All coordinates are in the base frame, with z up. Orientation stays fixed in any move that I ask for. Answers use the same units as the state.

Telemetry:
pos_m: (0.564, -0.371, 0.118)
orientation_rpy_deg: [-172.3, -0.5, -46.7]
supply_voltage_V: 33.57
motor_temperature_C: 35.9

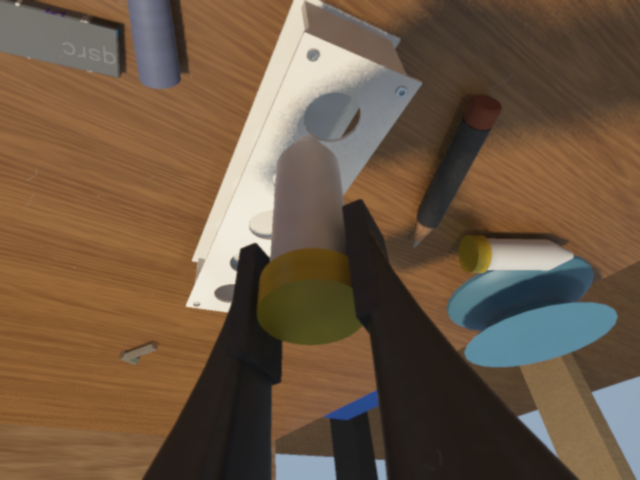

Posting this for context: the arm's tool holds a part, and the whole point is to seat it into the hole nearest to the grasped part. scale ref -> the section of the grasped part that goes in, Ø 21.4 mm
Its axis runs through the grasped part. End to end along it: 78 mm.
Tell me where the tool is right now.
(0.564, -0.371, 0.118)
